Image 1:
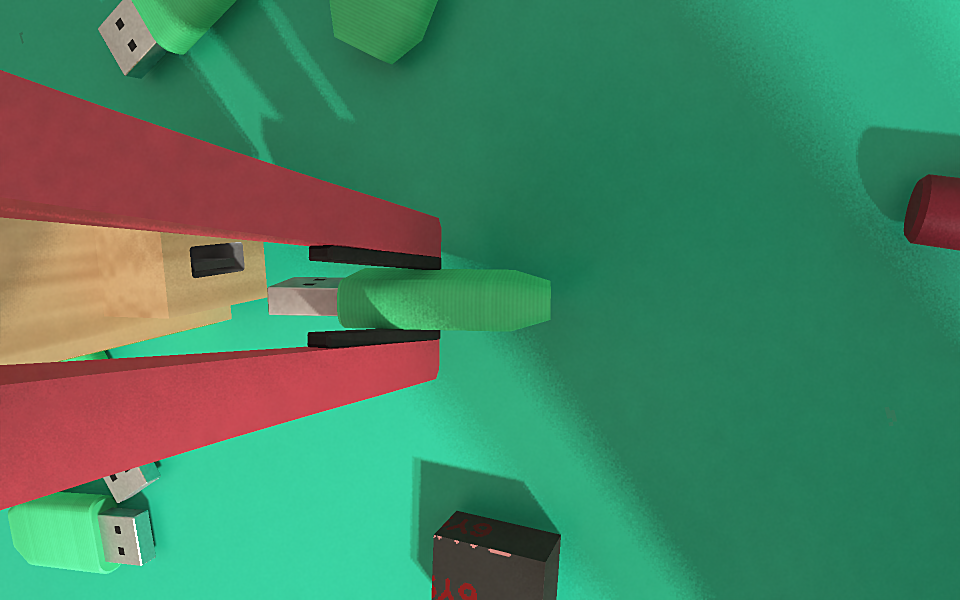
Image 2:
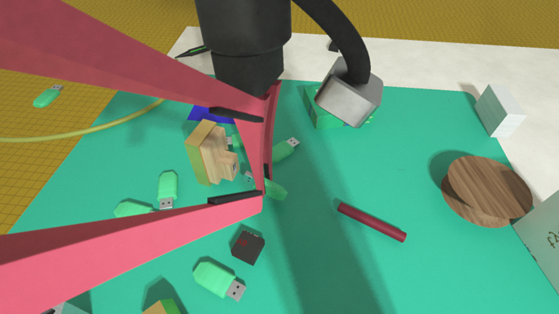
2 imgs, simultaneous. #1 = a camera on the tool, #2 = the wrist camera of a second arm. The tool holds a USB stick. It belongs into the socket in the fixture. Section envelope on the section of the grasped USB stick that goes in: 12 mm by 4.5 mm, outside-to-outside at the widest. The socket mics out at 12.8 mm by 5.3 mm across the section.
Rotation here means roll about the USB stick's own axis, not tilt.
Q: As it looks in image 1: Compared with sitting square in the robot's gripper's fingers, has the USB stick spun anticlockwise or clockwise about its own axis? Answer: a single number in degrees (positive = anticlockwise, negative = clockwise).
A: +10
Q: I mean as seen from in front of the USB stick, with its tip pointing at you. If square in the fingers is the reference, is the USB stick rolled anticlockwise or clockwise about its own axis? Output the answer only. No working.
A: clockwise
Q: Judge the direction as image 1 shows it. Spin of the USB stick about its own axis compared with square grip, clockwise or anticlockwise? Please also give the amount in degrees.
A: 10° anticlockwise
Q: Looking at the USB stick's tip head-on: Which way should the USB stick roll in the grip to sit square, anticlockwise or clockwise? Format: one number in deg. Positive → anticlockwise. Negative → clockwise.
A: +10
